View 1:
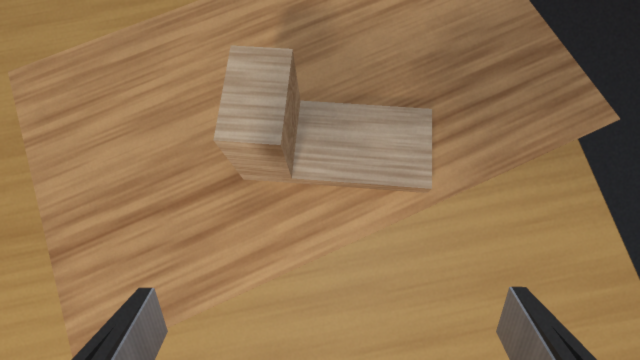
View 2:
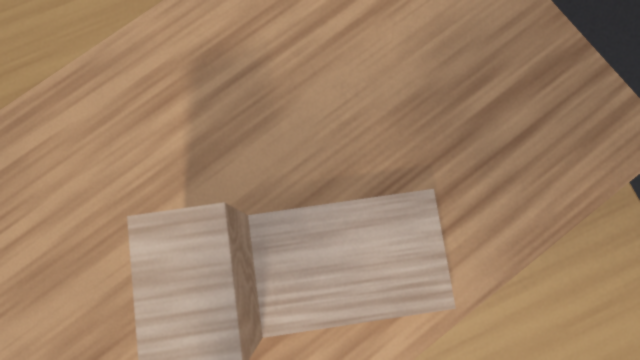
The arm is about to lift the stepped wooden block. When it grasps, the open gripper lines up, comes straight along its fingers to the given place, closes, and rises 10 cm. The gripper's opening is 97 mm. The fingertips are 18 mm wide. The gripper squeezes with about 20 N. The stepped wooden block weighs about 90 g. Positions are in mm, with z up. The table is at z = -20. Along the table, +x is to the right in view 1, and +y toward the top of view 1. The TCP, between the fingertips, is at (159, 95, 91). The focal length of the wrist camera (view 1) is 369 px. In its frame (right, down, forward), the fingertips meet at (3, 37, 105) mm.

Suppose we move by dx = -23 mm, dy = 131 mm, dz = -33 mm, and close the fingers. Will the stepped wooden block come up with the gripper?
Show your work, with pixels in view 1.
Open fingertips: (179, 16) and (382, 12)
Their height above the table: 78 mm
Way in: clear.
Between the pads: nothing. They close 13 mm to the side of it.
Answer: No.

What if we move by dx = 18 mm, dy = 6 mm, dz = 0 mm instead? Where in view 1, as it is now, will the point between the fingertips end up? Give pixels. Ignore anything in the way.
(391, 286)

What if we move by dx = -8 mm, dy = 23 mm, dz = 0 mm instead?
(303, 229)

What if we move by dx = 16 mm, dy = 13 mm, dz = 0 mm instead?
(385, 264)
